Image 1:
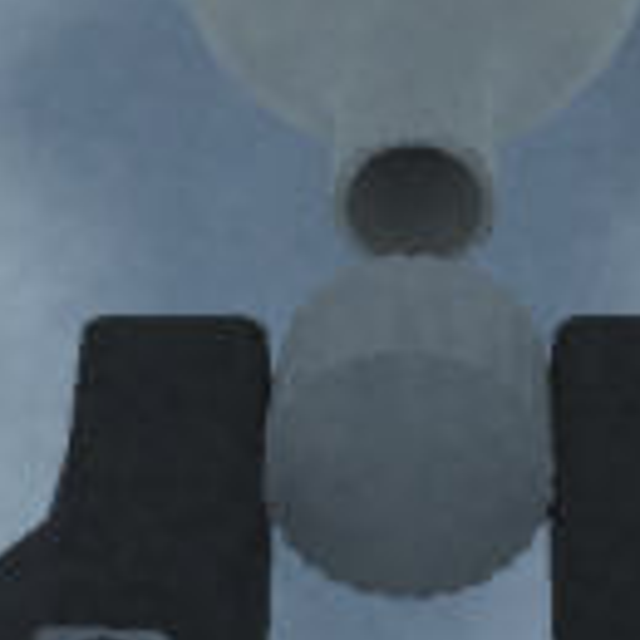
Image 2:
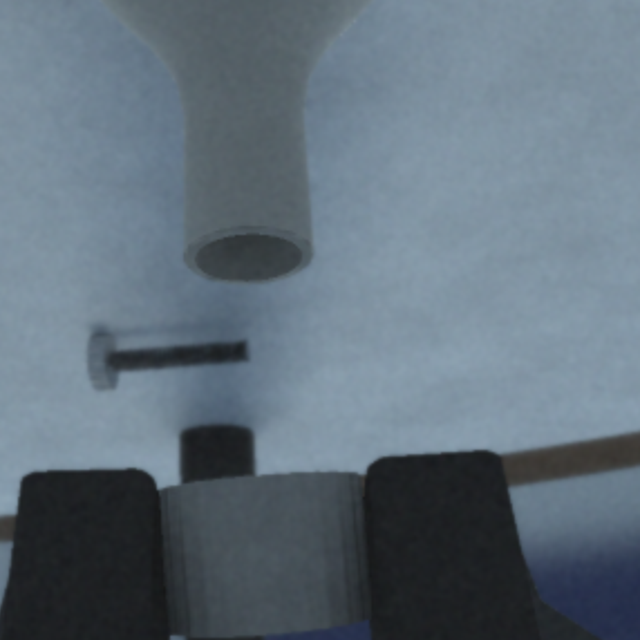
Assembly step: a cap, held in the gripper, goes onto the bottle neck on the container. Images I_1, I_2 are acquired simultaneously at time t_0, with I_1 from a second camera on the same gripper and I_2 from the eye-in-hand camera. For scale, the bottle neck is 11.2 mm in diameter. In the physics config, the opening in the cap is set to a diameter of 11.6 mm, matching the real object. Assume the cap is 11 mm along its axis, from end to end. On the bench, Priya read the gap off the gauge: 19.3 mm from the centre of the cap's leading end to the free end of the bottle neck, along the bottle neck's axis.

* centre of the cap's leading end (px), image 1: [413, 376]
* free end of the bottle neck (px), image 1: [414, 205]
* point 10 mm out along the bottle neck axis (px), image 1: [414, 288]
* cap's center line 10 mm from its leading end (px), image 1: [407, 468]
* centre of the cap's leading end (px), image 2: [259, 484]
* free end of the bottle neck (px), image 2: [248, 259]
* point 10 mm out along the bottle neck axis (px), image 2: [253, 370]
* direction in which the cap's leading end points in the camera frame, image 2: [-0.09, -0.96, 0.25]
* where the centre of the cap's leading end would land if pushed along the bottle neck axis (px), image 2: [249, 259]
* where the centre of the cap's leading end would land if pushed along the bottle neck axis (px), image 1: [413, 204]
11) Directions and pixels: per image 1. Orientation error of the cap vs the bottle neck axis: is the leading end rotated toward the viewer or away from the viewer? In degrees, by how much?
away, 6 degrees
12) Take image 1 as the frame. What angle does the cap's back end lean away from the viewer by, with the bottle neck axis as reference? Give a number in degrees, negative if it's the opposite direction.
-6
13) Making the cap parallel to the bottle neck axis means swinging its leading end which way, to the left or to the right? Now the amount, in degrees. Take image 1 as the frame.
left, 2 degrees
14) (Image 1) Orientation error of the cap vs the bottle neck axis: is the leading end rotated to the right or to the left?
right
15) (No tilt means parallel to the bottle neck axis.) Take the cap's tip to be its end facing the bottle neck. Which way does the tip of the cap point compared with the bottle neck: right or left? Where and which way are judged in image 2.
Left
